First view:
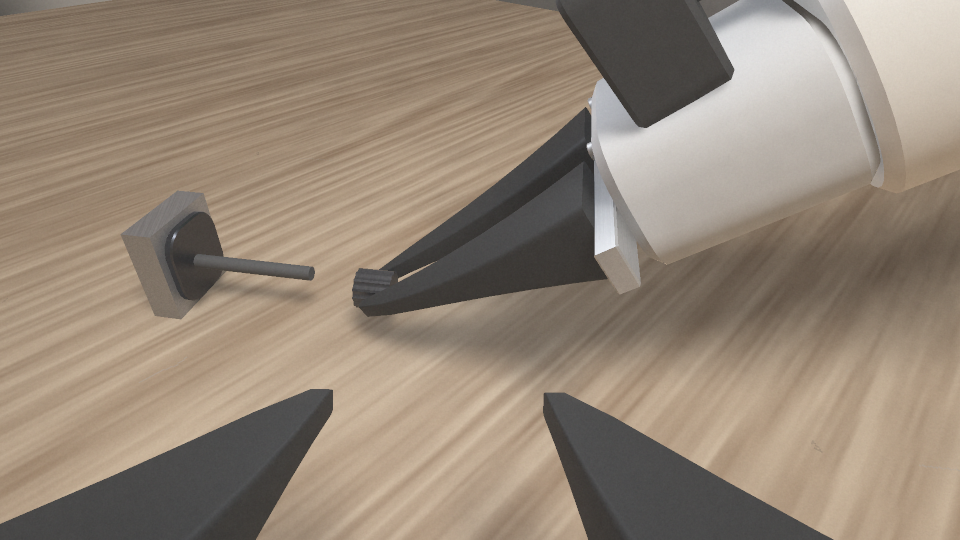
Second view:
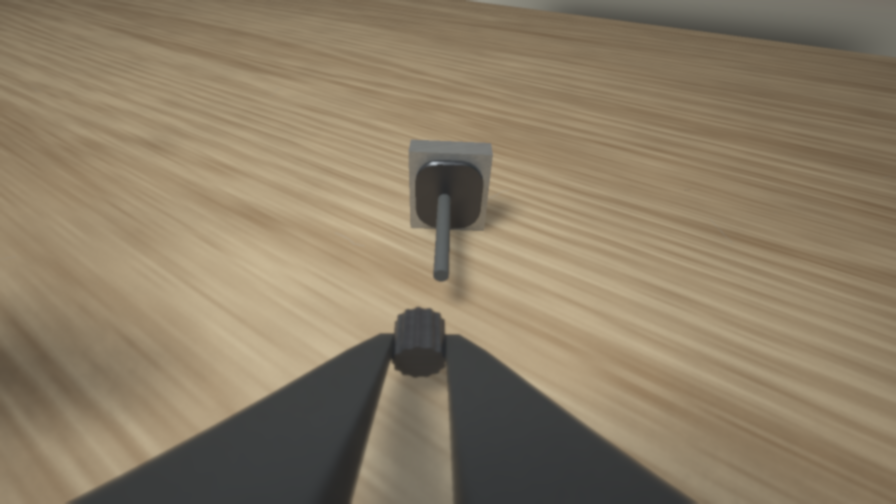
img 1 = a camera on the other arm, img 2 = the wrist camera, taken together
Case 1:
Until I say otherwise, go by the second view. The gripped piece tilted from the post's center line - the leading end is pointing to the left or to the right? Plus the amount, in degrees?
Left, 3°
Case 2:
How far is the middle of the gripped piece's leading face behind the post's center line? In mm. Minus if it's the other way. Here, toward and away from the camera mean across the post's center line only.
-0.1
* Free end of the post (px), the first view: (311, 273)
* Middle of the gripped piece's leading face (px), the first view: (358, 287)
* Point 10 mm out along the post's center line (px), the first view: (336, 276)
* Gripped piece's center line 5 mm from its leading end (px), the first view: (371, 288)
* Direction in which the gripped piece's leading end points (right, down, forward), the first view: [-0.99, -0.10, 0.09]
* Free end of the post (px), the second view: (441, 276)
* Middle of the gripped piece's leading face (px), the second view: (420, 323)
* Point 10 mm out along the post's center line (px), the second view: (440, 298)
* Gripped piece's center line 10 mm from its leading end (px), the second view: (419, 352)
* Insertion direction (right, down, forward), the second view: [0.02, -0.63, 0.77]
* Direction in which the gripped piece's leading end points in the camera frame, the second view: [-0.04, -0.66, 0.75]
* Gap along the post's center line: 20.5 mm
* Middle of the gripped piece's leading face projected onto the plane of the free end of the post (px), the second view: (424, 274)
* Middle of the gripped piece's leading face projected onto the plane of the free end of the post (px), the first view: (305, 281)
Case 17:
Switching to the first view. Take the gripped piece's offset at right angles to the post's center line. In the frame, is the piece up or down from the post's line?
It's down from the line in the frame.
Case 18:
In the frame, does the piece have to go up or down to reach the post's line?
It has to go up in the frame.
